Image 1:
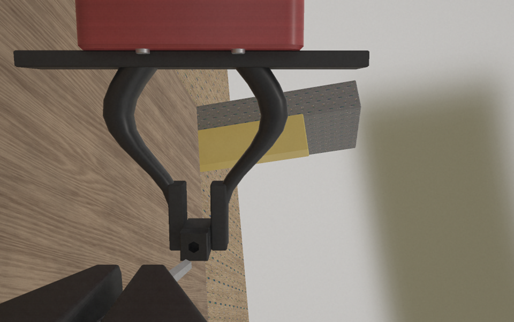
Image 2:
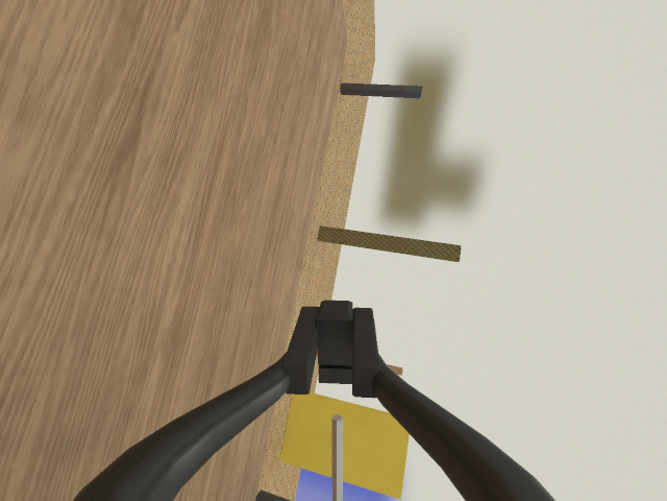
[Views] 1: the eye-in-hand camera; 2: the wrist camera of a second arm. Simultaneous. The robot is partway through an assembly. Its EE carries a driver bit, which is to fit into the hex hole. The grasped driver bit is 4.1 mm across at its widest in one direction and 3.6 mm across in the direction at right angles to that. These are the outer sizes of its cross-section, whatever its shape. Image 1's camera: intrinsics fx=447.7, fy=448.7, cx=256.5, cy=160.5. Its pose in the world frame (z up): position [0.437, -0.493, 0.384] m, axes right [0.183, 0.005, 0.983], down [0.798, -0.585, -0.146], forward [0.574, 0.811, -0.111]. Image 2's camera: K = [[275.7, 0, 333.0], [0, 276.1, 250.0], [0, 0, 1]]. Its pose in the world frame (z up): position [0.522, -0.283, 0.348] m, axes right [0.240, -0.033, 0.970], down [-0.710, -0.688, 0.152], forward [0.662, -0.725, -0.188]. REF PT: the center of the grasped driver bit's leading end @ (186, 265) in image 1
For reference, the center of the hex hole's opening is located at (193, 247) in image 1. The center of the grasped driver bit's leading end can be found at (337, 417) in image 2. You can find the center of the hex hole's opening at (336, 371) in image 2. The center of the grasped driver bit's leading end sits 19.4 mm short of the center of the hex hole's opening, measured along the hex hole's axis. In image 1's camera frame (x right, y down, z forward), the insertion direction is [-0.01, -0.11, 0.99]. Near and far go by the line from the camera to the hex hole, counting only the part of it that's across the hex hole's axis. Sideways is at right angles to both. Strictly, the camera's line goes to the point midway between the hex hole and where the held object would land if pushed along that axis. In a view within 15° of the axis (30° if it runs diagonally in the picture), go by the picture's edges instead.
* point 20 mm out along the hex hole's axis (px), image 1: (185, 265)
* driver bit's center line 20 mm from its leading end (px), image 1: (176, 273)
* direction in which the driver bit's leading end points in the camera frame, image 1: [-0.02, 0.12, 0.99]
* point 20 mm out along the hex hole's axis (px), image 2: (336, 418)
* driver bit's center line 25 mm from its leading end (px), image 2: (337, 484)
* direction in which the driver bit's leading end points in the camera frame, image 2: [-0.01, -1.00, -0.07]
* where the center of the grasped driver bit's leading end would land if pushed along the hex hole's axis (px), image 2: (336, 371)
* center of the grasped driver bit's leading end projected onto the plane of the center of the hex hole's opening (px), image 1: (194, 247)

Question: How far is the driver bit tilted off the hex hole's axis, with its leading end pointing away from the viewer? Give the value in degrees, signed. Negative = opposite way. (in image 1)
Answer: 13

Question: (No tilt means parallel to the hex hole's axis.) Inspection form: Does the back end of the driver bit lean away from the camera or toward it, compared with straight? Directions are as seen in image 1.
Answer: The back end leans 13° toward the camera.

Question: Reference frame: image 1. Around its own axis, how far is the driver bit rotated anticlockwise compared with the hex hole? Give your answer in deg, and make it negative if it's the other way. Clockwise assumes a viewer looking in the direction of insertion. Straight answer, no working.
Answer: 5

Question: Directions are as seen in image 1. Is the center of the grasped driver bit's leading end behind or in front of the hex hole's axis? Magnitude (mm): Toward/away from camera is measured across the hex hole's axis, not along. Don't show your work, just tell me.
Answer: 0 mm
